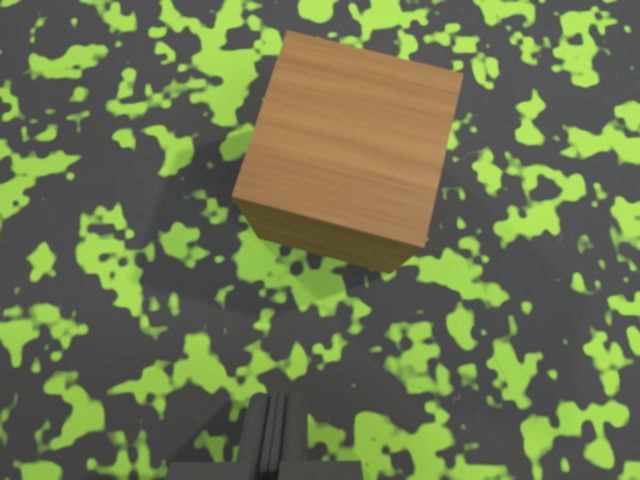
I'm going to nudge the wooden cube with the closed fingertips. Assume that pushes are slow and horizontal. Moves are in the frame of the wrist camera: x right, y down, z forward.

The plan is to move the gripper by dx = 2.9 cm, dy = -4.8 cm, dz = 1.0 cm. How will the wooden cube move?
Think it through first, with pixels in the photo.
The push goes from [279, 412] to [380, 235].
In the photo, it goes mostly up.
The center of mass is at [345, 168]. Projected to the push's height, it's at [342, 187].
The push's line passes right of the center of mass.
Pushing up, right of the center of mass, turns it counterclockwise.
Answer: It slides, and turns counterclockwise by about 25° (seen from above).
